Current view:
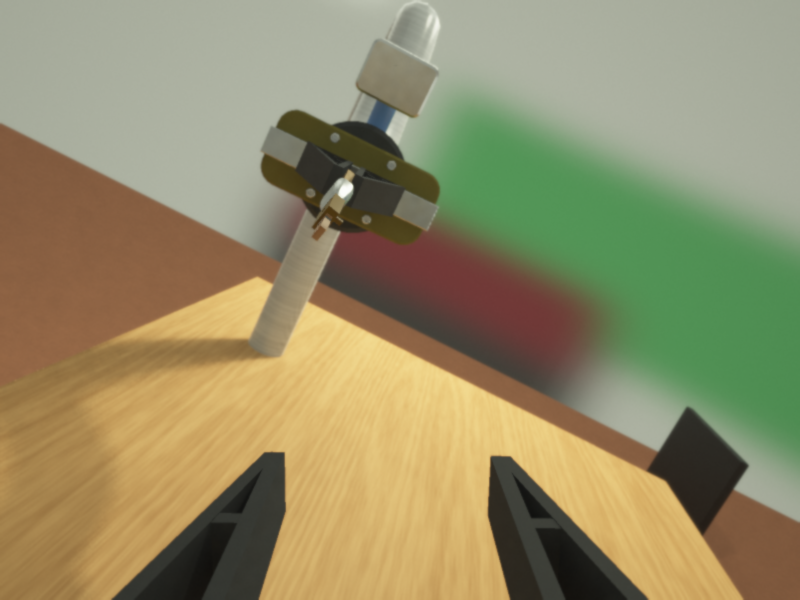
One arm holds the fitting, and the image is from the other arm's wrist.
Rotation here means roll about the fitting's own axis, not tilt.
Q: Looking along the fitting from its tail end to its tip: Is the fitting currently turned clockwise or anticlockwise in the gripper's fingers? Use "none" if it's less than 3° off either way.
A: anticlockwise
